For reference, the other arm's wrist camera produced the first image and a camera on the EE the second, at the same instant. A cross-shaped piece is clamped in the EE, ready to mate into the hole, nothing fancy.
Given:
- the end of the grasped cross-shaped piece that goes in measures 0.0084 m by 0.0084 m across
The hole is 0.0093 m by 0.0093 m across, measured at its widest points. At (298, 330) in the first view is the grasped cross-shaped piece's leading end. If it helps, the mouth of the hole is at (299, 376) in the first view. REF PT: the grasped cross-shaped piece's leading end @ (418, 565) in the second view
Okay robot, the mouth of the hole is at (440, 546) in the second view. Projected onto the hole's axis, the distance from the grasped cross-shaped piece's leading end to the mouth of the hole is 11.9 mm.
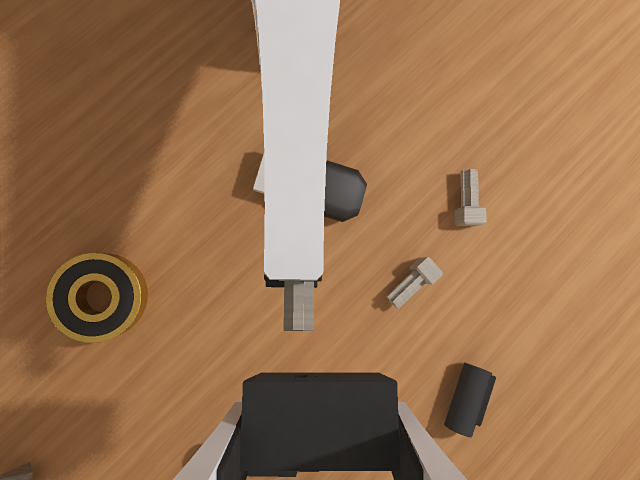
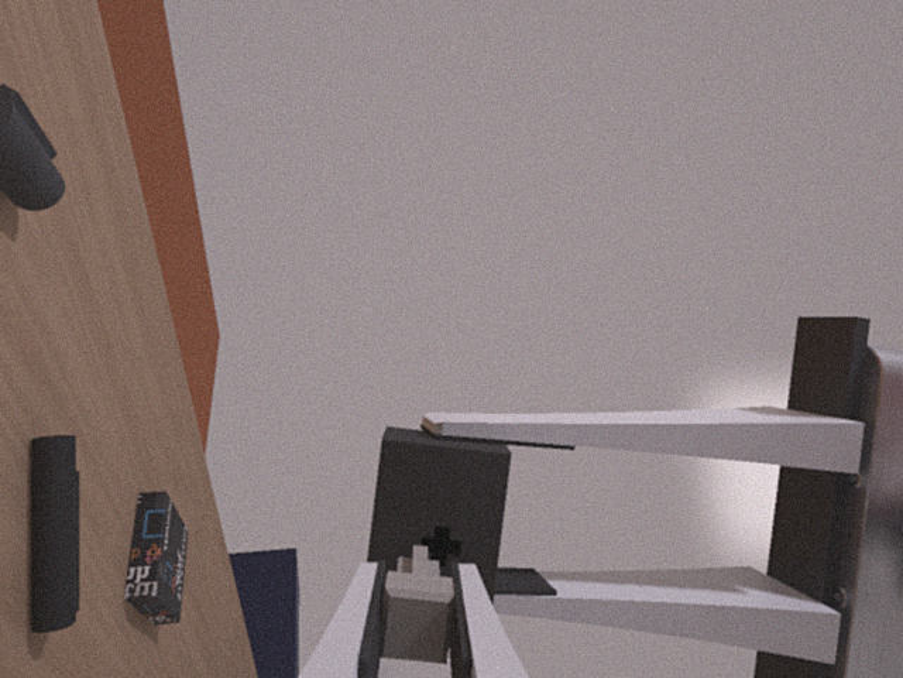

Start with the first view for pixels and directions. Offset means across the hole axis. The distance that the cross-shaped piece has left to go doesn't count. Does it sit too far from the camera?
Yes.
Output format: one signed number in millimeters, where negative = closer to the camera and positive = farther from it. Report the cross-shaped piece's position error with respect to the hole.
5.1
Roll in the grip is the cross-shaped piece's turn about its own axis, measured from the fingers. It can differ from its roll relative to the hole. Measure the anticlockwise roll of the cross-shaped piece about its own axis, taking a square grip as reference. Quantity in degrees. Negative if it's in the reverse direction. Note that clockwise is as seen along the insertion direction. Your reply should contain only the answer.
-5
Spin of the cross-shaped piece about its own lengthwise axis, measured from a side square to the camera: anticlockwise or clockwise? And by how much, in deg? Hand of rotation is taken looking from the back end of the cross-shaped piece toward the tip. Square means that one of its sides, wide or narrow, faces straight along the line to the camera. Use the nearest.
clockwise, 3°
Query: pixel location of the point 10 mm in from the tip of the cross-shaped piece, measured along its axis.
(299, 294)
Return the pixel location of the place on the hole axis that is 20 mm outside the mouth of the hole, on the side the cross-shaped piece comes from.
(300, 299)
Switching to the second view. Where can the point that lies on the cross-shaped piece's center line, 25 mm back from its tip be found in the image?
(416, 618)
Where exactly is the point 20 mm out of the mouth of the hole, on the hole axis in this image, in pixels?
(443, 580)
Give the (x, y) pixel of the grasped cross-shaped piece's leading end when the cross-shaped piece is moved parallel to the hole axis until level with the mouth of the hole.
(418, 547)
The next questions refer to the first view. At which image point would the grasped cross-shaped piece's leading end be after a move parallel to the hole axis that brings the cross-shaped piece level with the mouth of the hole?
(298, 375)
